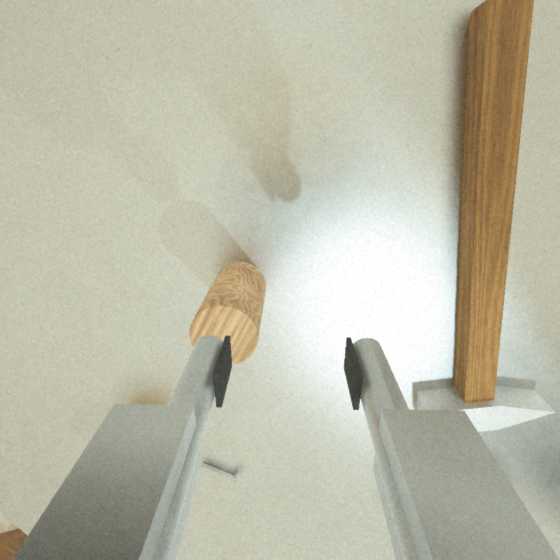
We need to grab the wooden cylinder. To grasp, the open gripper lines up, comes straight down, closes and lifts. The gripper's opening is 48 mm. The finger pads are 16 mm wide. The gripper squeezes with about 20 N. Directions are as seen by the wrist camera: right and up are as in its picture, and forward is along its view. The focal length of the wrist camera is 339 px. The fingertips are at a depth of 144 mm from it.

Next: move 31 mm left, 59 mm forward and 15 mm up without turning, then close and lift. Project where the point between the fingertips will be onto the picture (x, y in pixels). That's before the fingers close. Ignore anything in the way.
(233, 306)

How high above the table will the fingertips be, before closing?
28 mm

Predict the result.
It's held firmly, and lifts cleanly.
